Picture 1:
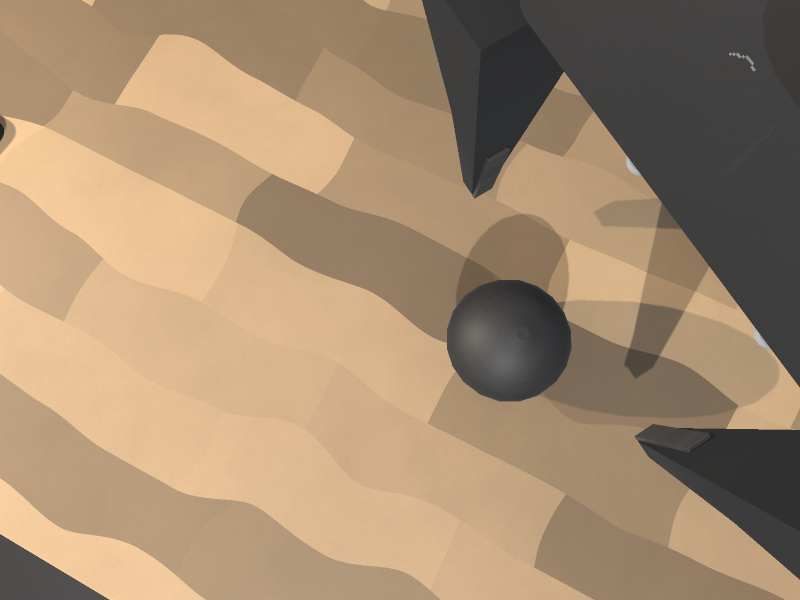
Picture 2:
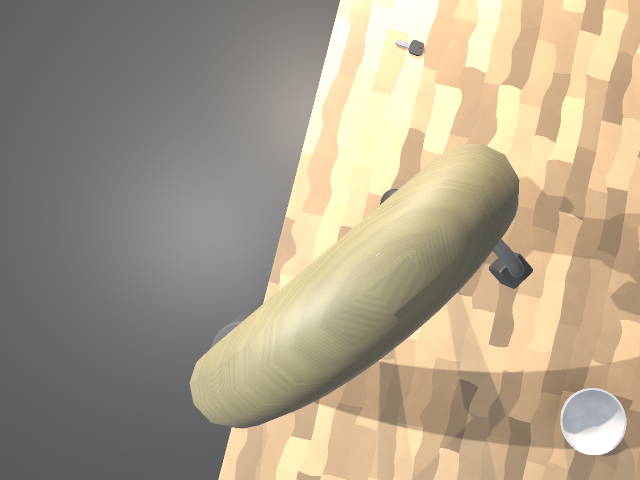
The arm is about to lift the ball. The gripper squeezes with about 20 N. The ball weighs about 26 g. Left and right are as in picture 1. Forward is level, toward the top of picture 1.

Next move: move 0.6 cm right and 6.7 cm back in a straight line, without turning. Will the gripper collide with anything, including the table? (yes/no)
yes
